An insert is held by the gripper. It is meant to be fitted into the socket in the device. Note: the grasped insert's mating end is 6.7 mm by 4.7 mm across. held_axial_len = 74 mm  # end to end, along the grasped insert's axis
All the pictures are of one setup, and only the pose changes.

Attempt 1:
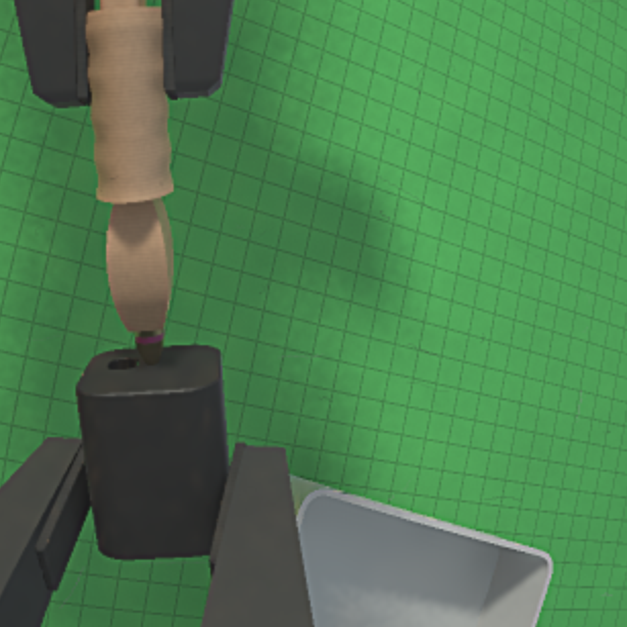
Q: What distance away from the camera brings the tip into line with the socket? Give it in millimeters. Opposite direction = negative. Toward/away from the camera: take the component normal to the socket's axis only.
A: 1.6
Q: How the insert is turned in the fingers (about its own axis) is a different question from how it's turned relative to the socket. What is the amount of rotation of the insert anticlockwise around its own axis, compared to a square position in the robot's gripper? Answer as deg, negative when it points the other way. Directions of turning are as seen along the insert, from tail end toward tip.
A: 0
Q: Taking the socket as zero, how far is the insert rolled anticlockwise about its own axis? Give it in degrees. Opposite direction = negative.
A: 0
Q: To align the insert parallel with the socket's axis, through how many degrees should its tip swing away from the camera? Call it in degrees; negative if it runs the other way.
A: -5
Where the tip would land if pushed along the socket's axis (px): [152, 363]
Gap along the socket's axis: 0.3 mm

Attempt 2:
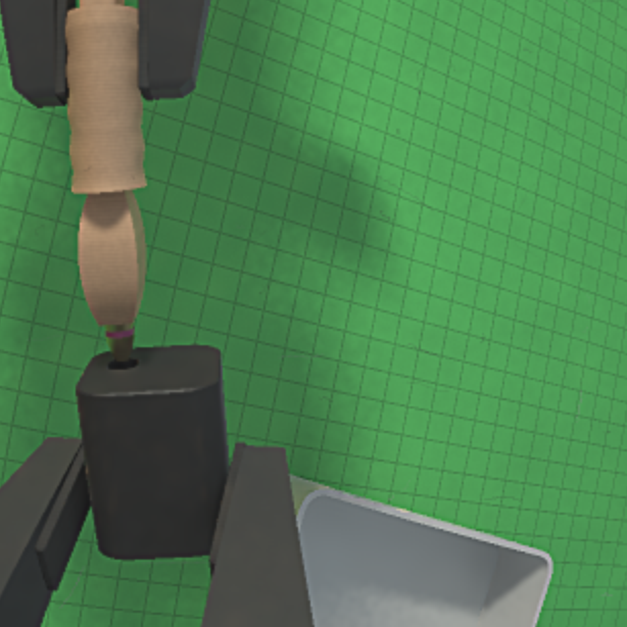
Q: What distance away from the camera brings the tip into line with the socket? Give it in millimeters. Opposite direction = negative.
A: 0.0
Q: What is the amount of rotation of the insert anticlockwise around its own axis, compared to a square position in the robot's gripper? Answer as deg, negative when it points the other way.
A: 0
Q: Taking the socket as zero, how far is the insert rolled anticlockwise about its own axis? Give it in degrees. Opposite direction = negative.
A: 0
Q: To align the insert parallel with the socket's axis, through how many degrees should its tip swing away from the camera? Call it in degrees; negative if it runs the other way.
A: 0
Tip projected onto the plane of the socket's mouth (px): [123, 363]
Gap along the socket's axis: 0.8 mm

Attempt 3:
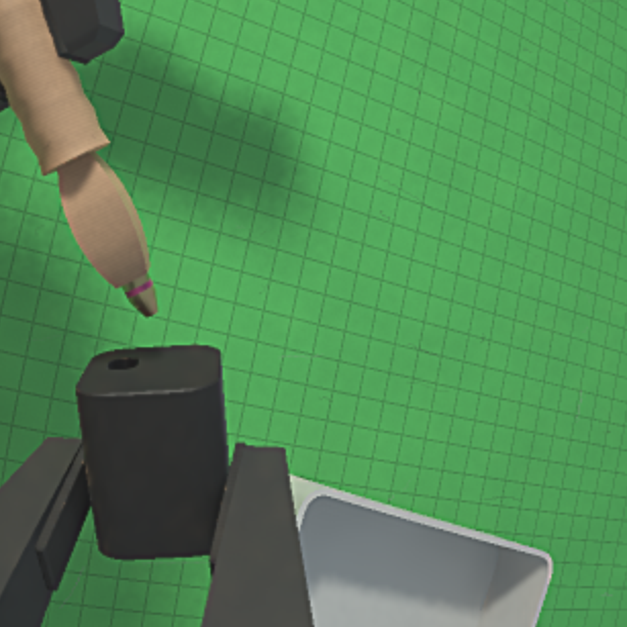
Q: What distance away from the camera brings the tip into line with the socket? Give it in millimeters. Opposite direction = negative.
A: -0.2
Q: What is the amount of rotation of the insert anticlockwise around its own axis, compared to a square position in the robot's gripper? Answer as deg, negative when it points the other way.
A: 17
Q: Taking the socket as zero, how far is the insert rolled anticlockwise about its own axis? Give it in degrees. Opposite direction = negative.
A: 3
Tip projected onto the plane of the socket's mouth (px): [156, 360]
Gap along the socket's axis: 7.9 mm
